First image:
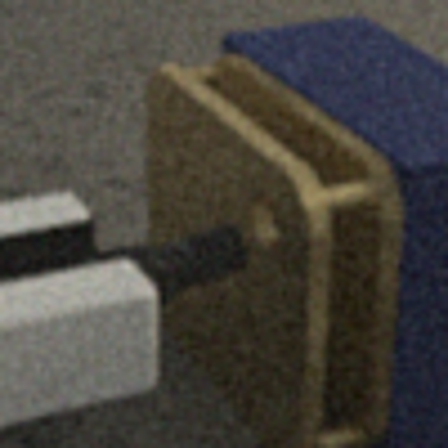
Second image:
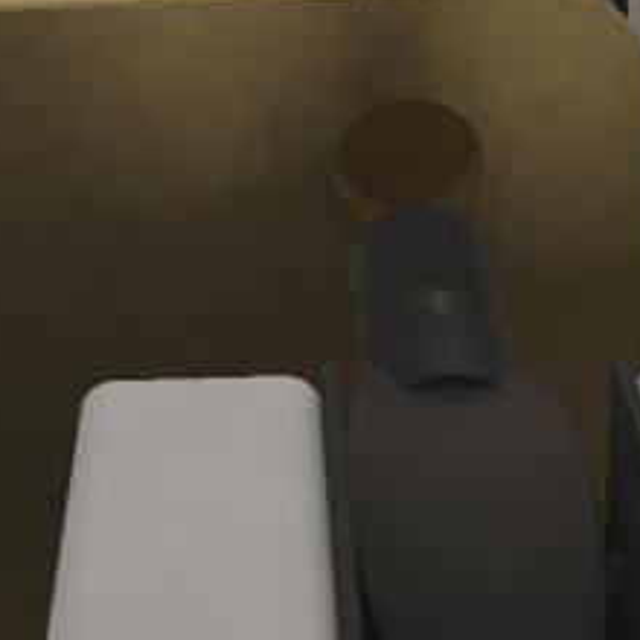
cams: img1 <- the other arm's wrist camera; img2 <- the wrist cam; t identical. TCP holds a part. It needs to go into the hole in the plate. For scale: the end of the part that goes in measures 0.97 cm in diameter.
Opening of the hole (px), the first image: (264, 219)
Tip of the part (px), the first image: (237, 245)
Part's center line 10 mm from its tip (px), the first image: (190, 260)
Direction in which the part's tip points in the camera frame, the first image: [0.88, -0.30, 0.36]
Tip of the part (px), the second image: (418, 256)
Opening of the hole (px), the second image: (409, 166)
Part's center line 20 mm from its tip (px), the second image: (452, 451)
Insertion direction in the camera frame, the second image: [0.03, -0.32, 0.95]
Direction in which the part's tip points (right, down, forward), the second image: [0.02, -0.44, 0.90]
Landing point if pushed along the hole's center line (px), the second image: (411, 218)
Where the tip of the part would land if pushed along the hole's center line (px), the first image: (264, 239)

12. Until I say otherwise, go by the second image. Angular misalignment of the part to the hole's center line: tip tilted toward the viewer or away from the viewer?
Toward

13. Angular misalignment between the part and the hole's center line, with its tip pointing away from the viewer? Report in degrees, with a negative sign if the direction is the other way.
-7

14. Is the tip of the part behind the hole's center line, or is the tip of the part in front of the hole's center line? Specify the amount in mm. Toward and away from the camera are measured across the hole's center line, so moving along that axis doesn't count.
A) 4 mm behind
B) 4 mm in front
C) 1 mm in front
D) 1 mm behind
A

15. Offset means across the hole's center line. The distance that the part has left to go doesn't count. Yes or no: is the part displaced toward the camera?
No

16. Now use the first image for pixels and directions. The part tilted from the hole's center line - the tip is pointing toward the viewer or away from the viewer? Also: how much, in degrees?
Toward, 3 degrees
